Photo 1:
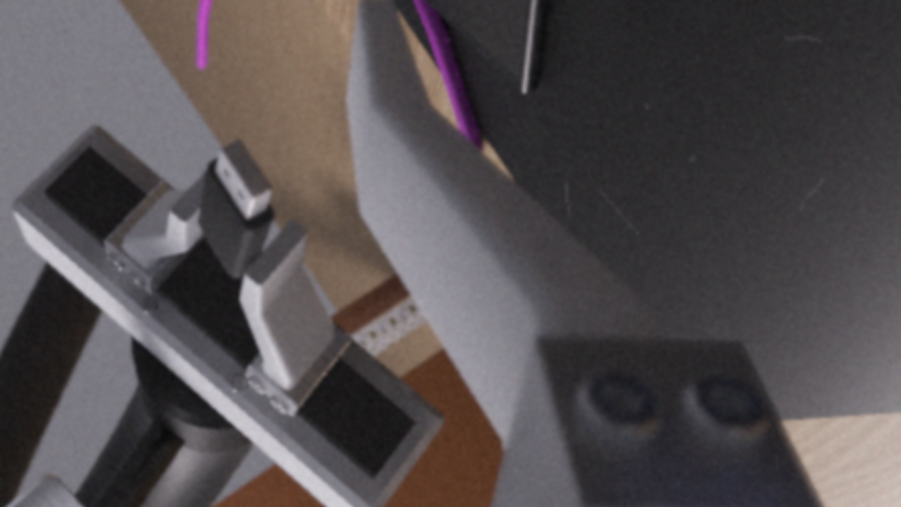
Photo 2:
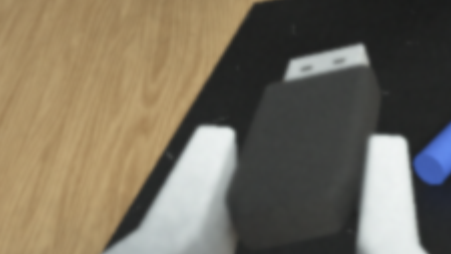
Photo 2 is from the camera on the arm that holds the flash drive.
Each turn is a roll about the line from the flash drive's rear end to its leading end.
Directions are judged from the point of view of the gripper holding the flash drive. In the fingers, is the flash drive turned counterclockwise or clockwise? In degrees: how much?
17° counterclockwise
